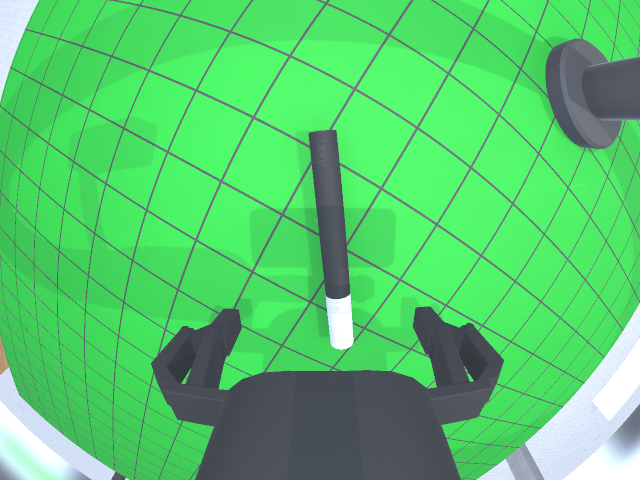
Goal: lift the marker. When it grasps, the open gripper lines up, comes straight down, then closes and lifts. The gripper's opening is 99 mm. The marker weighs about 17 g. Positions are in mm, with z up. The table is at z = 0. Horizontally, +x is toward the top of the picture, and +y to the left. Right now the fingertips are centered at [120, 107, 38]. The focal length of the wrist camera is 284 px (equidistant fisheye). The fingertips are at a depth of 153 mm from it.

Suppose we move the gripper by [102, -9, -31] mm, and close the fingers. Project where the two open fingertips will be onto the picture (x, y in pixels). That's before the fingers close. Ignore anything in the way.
[257, 134] and [426, 134]

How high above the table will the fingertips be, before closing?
7 mm

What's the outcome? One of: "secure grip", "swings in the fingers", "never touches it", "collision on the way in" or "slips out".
secure grip

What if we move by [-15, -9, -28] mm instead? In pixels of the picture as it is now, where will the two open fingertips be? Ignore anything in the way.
[267, 316] and [412, 313]

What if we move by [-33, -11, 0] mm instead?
[264, 363] and [422, 359]

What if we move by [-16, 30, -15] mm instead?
[206, 324] and [357, 327]

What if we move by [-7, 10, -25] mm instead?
[237, 307] and [387, 306]
